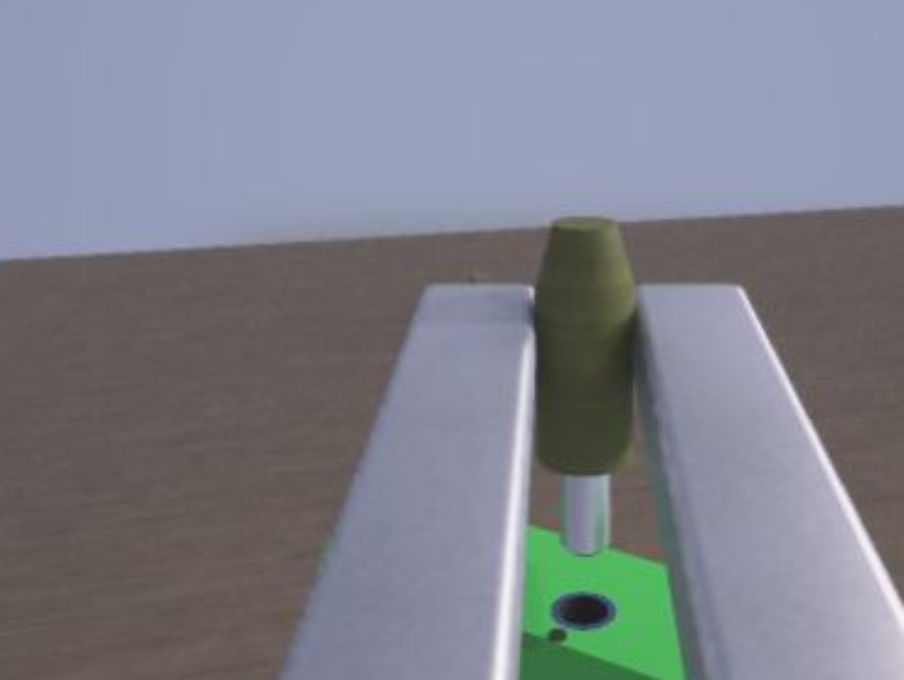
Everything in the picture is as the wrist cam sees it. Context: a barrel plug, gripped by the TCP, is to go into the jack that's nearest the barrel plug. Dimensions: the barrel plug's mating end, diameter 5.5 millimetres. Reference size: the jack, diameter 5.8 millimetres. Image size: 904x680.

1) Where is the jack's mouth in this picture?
(583,610)
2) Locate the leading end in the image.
(584,548)
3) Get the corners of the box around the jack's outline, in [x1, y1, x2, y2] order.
[558, 596, 608, 625]
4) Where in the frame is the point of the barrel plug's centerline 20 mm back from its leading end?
(584,377)
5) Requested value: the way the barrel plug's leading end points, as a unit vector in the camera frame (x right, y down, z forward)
[0.01, 0.99, 0.13]
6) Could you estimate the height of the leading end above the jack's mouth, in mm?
8 mm
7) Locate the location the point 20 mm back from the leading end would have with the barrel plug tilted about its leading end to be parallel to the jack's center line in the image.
(584,377)
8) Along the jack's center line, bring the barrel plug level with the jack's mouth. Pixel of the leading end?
(584,615)
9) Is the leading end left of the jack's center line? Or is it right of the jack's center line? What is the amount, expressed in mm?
0 mm
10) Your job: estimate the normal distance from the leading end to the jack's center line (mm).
1 mm
